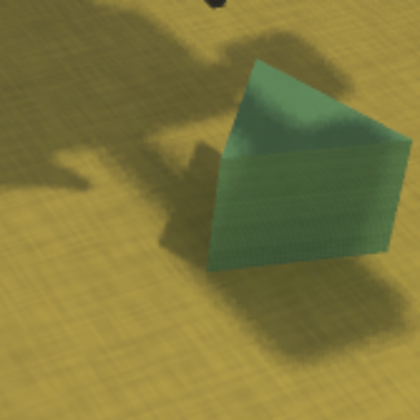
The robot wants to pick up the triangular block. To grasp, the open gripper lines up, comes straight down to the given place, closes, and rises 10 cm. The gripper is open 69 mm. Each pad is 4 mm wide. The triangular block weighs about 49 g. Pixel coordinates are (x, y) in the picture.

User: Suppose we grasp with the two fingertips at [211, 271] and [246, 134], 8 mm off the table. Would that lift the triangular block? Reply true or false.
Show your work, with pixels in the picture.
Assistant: Way in: clear.
The fingers overlap it by 34 mm from their tips.
Width at the pads: 52 mm
Once gripped, the pads press on it about 10° from head-on.
Weight: about 49 g
Center of mass: [287, 174], 16 mm horizontally from the middle of where it's gripped
The pads can hold that.
Answer: true
